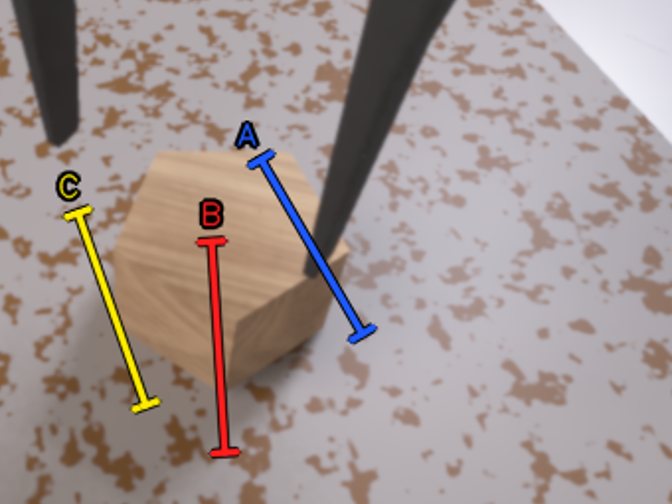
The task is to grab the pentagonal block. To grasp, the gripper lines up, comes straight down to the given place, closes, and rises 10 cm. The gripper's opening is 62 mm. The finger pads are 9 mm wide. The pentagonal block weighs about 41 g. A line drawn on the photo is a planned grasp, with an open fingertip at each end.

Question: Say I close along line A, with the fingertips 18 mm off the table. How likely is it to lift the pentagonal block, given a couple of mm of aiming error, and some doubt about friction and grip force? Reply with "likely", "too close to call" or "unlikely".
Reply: likely
